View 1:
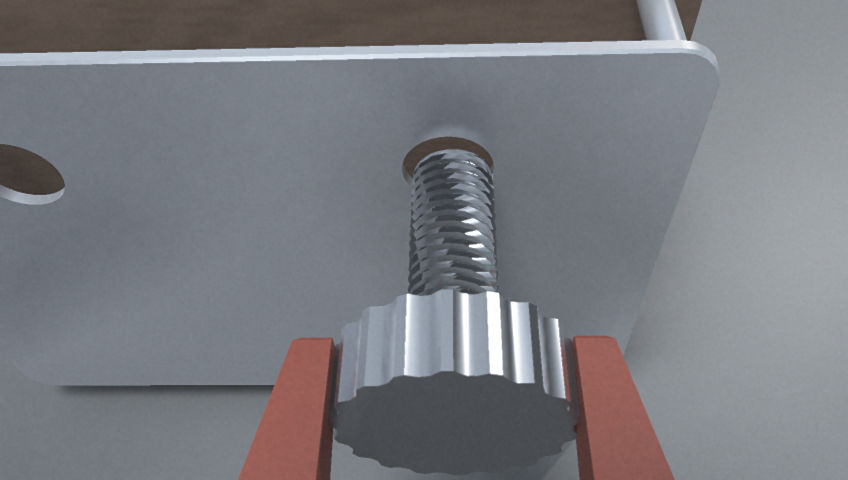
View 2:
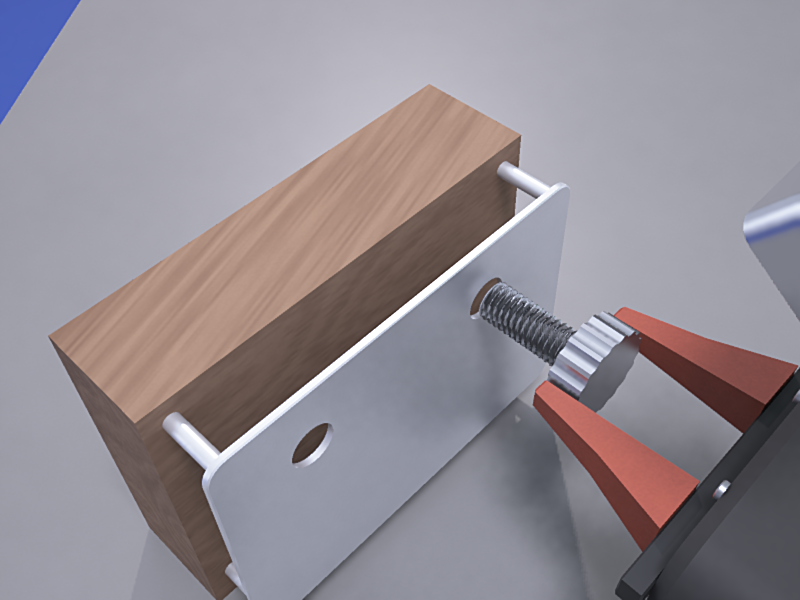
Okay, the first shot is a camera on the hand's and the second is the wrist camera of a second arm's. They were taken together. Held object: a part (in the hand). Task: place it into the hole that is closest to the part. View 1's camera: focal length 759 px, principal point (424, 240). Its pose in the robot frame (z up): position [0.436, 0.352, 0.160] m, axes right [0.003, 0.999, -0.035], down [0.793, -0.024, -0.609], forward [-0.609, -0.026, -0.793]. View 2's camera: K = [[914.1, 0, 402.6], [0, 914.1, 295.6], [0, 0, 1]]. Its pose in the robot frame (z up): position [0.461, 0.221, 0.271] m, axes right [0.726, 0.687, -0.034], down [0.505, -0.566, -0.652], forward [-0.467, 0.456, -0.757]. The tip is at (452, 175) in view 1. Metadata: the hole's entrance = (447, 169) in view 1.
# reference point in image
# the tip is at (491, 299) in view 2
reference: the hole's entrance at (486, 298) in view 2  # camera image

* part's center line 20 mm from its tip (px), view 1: (453, 289)
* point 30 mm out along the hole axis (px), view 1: (449, 348)
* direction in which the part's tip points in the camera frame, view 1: [0.02, -0.79, 0.61]
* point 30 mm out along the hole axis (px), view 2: (572, 357)
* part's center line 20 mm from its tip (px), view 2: (548, 338)
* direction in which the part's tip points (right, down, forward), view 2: [-0.71, -0.52, 0.48]
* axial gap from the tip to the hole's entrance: 1.4 mm
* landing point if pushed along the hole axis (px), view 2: (487, 296)
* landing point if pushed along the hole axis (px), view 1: (452, 168)
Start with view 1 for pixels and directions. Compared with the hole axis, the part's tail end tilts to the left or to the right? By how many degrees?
0°
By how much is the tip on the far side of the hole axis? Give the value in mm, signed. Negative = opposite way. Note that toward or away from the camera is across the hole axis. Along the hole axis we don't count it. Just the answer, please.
-0.3
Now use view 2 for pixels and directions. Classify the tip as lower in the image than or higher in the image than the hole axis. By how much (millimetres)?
0.7 mm higher
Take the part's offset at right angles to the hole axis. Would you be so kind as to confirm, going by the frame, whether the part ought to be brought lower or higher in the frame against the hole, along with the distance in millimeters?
Lower, 0.7 mm
